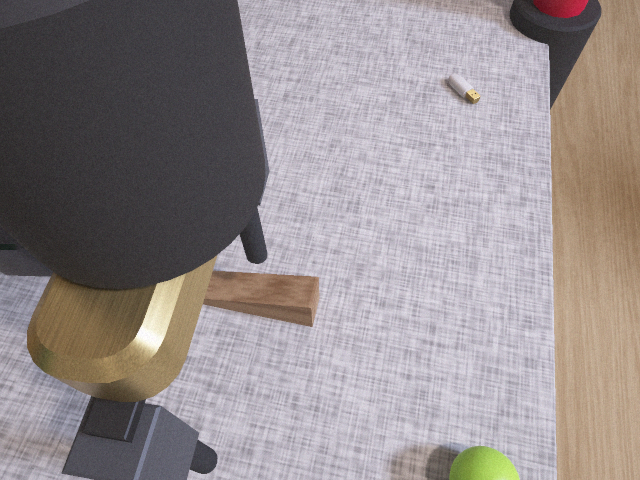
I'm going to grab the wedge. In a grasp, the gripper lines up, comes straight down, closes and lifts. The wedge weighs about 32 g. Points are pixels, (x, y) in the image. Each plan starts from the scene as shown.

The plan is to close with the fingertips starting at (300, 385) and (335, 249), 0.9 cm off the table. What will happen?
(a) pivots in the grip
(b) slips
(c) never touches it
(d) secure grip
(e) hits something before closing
b

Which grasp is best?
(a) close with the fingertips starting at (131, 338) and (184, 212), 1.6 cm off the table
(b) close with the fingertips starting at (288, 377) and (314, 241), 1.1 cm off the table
(b)

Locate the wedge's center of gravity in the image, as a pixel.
(262, 295)

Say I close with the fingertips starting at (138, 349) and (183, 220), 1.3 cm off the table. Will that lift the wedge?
No

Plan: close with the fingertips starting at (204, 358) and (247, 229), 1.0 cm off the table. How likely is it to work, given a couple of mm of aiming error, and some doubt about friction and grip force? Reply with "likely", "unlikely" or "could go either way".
likely

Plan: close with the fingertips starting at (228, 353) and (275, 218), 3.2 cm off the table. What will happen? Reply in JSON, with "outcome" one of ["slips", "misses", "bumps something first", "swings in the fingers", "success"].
{"outcome": "misses"}

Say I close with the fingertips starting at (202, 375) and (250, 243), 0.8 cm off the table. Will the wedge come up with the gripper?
Yes.

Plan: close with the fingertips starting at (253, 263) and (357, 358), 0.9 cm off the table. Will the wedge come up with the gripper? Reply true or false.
false

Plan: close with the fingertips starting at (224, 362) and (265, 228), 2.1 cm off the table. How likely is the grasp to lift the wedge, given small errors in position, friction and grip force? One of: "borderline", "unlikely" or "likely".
borderline
